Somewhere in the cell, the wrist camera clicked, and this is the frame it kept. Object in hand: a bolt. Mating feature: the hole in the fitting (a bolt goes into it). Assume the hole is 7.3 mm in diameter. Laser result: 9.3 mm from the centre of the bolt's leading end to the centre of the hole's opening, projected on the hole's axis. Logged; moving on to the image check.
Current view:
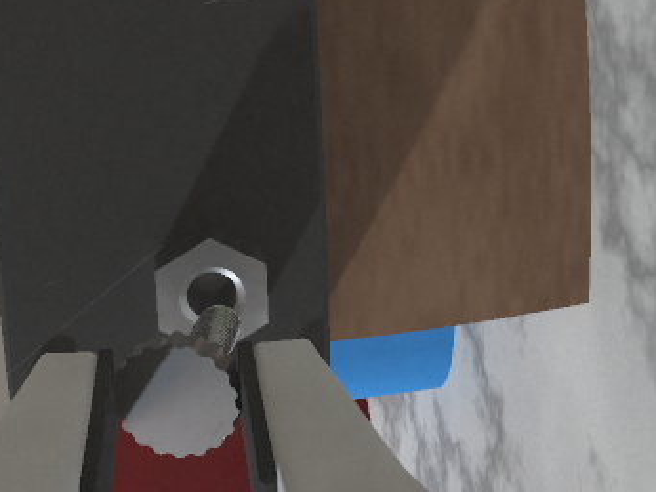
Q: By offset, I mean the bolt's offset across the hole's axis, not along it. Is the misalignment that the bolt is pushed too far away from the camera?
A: Yes
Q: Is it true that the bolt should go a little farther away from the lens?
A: No
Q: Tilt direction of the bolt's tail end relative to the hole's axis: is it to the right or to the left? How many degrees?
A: Left, 15 deg
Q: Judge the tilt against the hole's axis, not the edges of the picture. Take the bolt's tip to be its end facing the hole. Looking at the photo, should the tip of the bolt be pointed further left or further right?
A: It should be pointed further left.
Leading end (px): (220, 324)
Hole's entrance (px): (212, 297)
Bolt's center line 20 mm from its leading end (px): (182, 388)
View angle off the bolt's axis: 25 deg
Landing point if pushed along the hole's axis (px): (217, 302)
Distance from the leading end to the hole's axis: 0.9 mm
